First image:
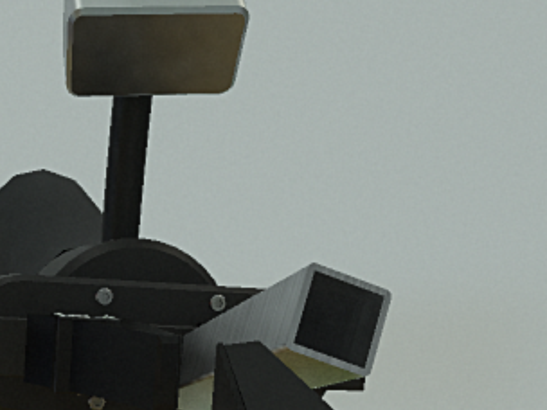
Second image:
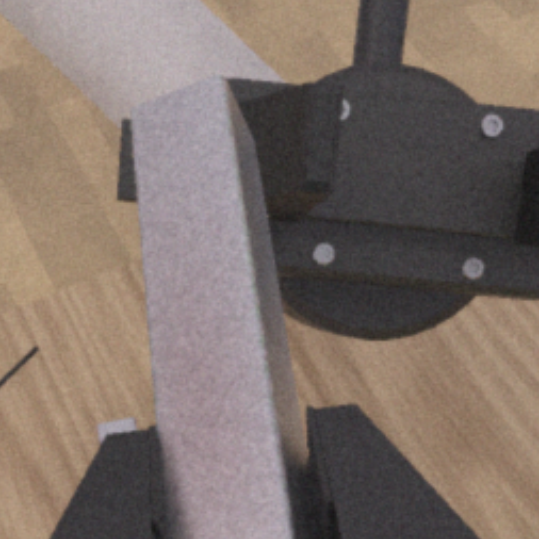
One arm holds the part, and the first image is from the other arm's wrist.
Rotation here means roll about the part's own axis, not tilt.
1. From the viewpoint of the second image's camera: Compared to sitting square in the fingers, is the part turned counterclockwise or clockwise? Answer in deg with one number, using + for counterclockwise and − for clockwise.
17

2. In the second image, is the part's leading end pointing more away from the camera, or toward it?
away

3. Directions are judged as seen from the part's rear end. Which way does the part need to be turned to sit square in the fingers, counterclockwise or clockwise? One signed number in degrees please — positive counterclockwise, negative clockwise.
-17
